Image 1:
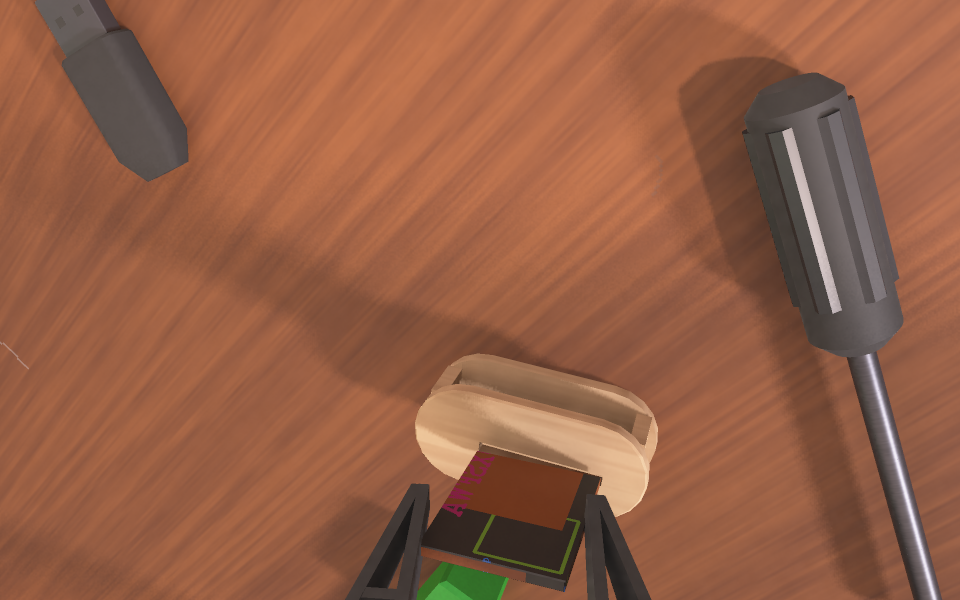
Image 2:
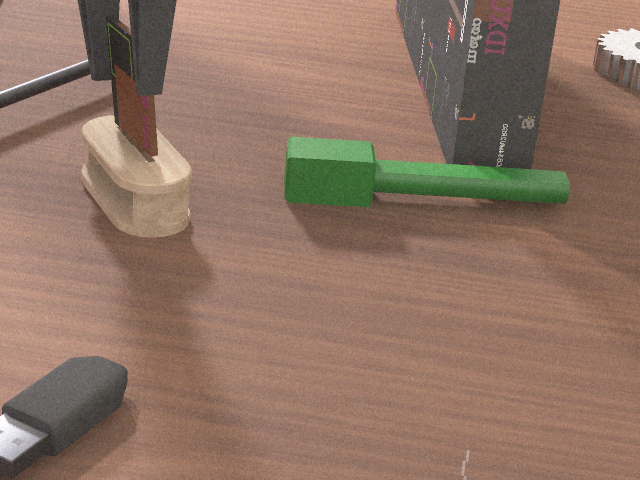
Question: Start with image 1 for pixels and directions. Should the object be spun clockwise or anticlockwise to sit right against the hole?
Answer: clockwise
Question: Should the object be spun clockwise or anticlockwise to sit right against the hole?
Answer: clockwise
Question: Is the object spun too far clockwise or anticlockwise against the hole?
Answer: anticlockwise
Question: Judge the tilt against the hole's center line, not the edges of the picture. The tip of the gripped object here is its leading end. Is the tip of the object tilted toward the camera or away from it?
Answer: away
